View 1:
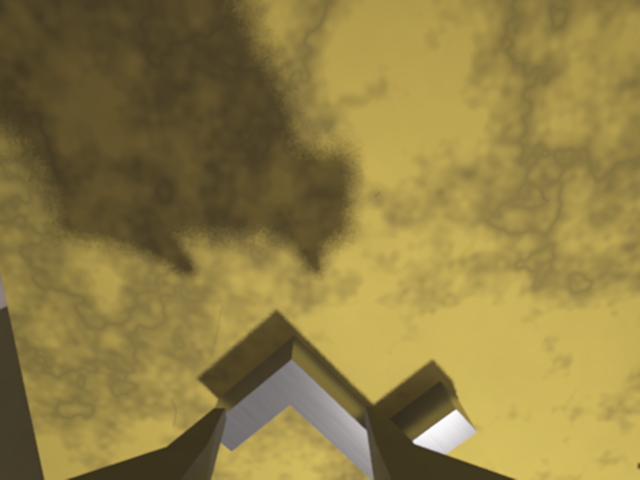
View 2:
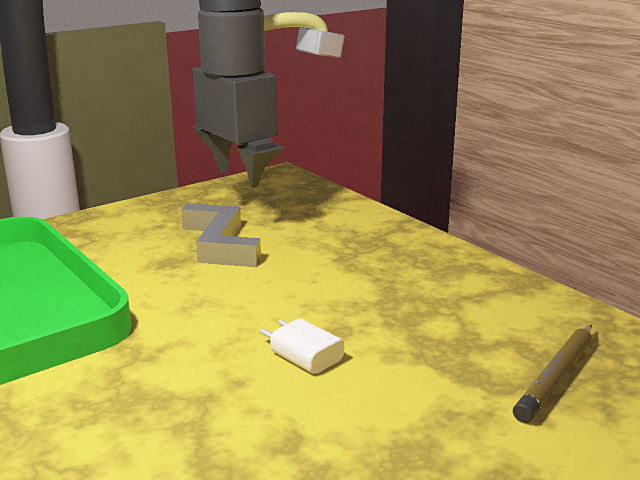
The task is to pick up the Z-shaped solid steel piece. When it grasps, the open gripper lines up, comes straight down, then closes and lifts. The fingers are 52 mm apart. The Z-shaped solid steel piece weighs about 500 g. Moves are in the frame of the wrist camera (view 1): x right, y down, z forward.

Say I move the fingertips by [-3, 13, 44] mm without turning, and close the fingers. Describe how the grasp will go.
A finger hits the Z-shaped solid steel piece on the way in.
